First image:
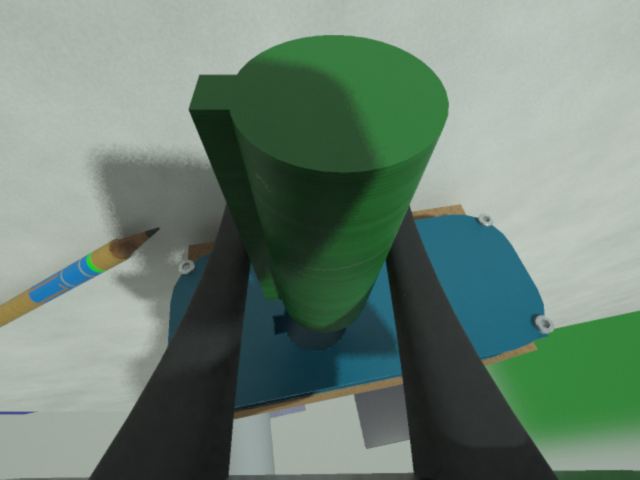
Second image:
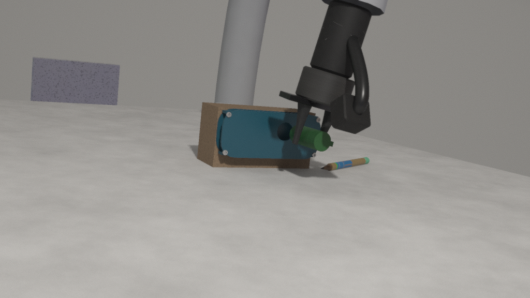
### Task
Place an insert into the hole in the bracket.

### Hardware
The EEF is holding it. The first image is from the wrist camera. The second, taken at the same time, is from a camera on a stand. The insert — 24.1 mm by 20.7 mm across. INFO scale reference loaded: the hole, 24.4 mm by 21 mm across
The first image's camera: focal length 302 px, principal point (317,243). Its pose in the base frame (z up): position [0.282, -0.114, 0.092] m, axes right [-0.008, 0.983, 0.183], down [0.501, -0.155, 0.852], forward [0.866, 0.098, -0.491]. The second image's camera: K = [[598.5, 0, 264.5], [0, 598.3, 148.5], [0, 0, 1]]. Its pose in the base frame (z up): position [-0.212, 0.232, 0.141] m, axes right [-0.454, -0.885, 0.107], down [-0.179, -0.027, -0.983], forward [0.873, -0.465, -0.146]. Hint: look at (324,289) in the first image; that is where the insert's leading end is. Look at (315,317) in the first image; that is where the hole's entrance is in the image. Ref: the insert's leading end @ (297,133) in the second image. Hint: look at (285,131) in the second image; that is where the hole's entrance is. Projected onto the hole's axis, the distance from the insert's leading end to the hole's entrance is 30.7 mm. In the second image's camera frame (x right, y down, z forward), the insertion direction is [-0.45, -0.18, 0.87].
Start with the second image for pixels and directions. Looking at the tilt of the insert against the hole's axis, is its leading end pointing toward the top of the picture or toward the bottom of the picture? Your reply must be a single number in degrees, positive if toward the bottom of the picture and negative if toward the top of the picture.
0

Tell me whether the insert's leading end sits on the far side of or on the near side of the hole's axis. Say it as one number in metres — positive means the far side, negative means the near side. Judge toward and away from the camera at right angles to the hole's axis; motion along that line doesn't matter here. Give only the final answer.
-0.0021

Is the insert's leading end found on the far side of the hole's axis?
No

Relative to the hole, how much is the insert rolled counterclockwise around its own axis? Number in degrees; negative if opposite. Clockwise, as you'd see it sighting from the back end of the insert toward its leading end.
-10

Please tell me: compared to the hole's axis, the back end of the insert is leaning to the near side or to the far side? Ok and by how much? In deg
0°
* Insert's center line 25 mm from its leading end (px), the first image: (328,234)
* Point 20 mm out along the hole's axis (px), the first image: (315,296)
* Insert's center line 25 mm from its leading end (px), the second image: (309,137)
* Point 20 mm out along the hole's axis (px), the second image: (294,134)
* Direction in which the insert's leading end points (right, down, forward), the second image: [-0.45, -0.18, 0.87]
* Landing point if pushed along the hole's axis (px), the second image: (284,129)
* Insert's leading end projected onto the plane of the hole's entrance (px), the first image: (321,323)
